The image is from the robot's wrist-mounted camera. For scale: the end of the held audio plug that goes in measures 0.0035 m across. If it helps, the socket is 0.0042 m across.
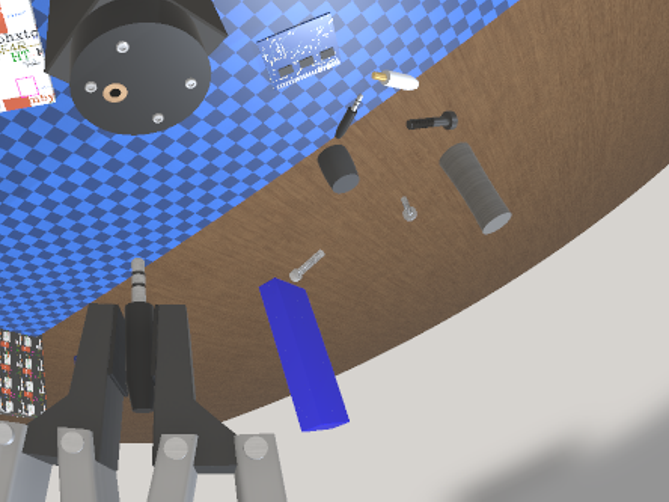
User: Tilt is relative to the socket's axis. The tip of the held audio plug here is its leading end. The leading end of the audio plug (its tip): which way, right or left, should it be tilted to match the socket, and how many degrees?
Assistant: Left, 6°

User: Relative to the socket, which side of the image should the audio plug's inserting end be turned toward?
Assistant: Left

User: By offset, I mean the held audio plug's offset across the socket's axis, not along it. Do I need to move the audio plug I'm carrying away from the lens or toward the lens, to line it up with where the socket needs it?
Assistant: I need to move it away from the lens.

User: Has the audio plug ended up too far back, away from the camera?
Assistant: No
